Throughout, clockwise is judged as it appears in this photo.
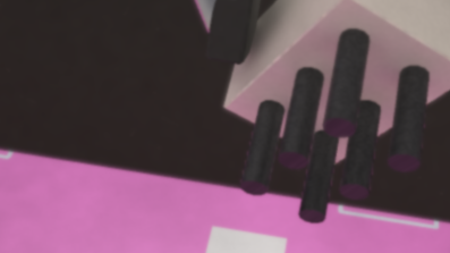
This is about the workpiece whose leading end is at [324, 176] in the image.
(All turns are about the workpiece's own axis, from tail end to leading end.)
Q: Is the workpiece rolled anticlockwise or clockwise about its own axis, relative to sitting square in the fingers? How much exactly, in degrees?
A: 28° clockwise
